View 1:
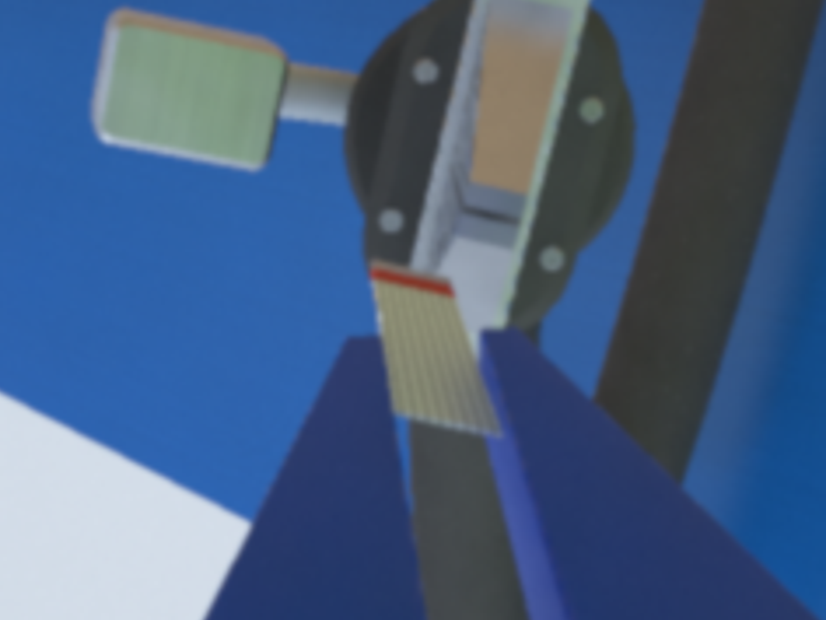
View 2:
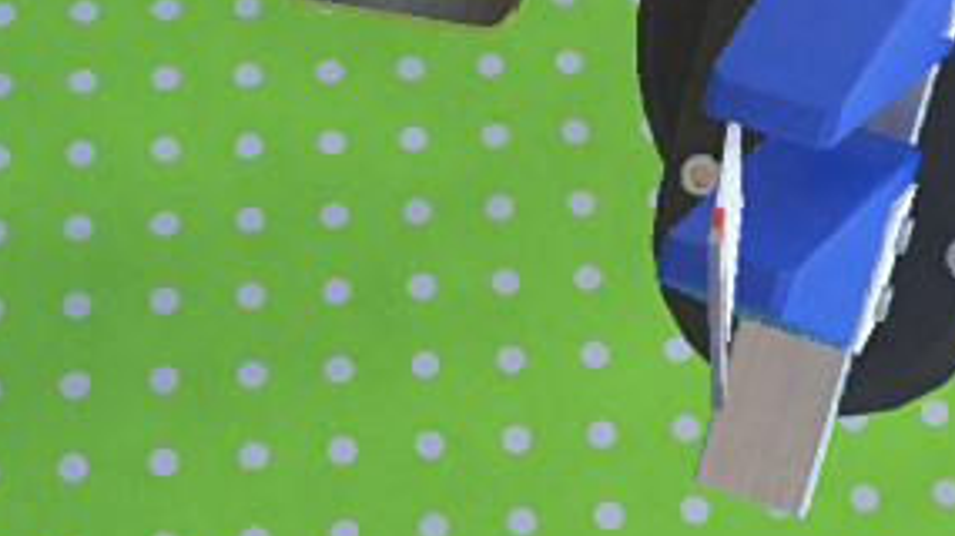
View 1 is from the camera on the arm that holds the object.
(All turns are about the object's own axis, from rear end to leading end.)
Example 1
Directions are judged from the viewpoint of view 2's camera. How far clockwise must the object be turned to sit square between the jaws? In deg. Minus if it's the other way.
+16
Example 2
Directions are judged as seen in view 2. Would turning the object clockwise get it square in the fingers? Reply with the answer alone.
yes
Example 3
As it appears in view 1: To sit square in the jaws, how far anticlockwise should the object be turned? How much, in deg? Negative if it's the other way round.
+16
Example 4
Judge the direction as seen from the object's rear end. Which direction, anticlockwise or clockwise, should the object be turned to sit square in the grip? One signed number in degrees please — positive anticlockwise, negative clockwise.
+16
